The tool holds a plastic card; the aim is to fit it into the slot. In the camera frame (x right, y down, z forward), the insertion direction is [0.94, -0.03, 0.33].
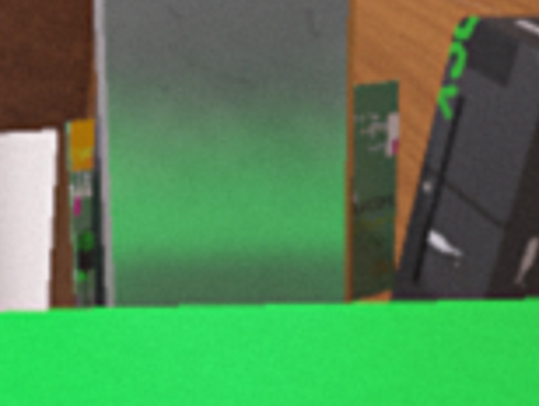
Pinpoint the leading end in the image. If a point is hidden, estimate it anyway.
(396, 186)
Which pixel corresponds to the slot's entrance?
(436, 195)
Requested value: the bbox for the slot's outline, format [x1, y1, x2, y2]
[411, 94, 465, 287]
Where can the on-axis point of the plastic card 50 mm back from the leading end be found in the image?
(227, 223)
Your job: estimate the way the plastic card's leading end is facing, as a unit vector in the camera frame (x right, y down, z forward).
[0.87, -0.10, 0.48]
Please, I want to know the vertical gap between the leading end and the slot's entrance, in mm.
14.6 mm
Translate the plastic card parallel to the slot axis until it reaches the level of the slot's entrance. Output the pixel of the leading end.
(444, 182)
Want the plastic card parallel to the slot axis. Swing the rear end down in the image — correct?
No
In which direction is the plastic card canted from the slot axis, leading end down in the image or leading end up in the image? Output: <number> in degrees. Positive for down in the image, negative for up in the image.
-6
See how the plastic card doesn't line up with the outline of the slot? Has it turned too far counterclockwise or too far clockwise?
counterclockwise
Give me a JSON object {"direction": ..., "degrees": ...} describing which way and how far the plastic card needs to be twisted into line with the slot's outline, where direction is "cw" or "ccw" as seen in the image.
{"direction": "cw", "degrees": 14}
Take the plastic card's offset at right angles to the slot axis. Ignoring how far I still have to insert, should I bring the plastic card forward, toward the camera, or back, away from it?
I should bring it back.
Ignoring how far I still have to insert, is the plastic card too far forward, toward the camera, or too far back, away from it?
It's too far forward.
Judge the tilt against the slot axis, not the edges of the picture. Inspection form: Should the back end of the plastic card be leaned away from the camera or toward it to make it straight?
The back end should be leaned 9° away from the camera.
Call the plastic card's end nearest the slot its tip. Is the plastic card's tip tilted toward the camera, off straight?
No.
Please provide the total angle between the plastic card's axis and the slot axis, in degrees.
10°
